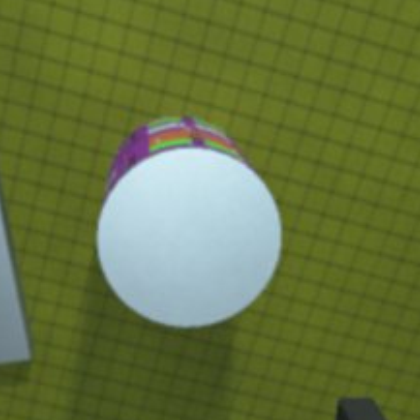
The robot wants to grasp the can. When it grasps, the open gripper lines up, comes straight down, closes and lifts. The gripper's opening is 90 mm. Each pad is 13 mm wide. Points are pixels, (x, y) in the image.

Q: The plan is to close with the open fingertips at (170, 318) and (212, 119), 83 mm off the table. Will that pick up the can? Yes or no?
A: Yes
